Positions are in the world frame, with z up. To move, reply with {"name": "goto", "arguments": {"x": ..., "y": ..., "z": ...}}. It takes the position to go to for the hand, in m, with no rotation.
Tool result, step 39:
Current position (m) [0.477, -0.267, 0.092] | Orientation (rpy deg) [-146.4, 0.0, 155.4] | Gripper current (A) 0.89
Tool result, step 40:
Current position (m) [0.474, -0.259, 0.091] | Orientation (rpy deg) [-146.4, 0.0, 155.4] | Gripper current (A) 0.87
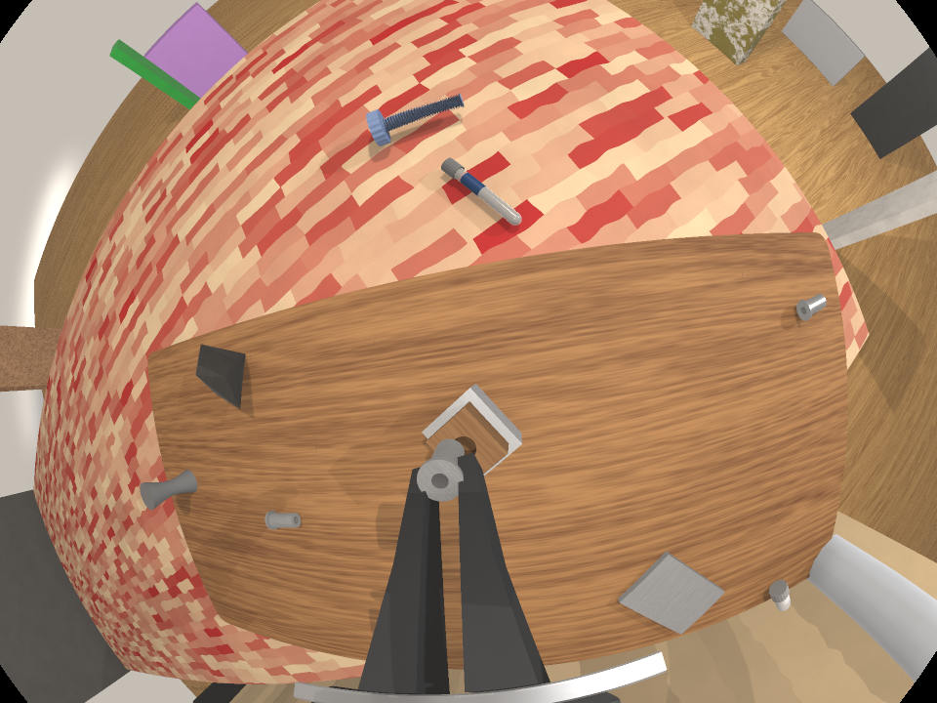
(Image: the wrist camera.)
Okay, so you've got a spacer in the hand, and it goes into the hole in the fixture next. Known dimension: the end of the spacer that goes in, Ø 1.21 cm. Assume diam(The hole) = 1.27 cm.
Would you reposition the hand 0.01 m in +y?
{"name": "goto", "arguments": {"x": 0.474, "y": -0.249, "z": 0.091}}

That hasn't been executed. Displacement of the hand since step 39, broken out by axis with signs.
[-0.003, 0.008, -0.001]
